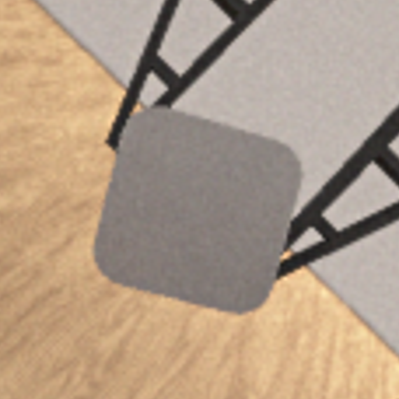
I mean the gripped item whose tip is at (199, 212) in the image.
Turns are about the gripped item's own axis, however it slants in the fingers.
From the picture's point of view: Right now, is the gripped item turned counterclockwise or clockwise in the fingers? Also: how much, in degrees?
Counterclockwise, 28.3°
